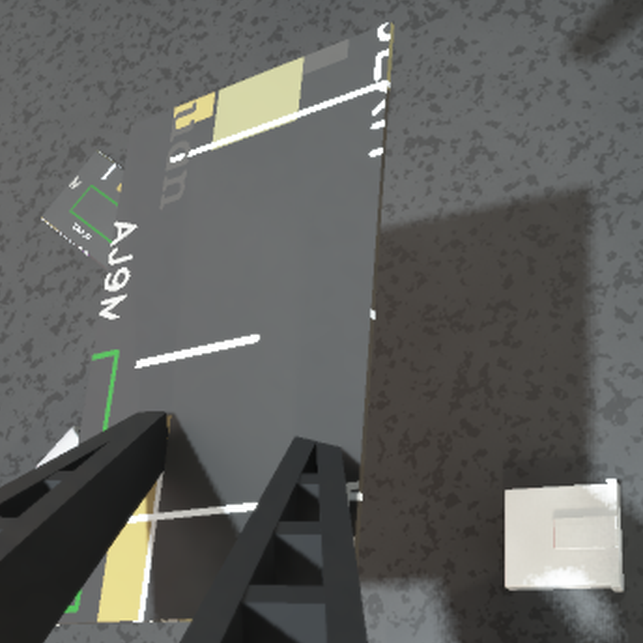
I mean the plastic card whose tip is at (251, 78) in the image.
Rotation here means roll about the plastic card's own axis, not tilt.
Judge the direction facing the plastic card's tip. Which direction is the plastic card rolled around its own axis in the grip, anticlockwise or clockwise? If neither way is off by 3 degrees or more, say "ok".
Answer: clockwise
